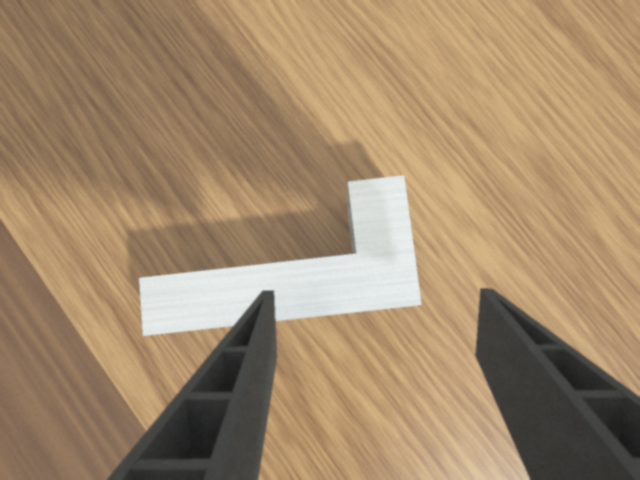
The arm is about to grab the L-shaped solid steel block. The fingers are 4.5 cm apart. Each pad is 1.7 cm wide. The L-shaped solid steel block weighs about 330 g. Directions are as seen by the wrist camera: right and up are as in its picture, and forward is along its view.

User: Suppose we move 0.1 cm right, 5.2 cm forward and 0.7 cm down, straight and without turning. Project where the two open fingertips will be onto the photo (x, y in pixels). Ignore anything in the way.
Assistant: (292, 321) and (434, 320)

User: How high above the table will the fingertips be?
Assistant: 0.8 cm

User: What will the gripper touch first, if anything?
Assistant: The L-shaped solid steel block

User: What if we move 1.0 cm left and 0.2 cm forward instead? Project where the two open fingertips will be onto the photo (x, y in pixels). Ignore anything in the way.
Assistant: (234, 323) and (432, 321)

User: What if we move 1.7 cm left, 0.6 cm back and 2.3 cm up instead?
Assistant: (196, 219) and (407, 217)

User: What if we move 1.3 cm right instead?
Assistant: (334, 324) and (535, 322)

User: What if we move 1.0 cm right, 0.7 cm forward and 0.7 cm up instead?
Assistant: (320, 288) and (511, 287)

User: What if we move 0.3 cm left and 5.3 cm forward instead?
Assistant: (278, 299) and (419, 298)
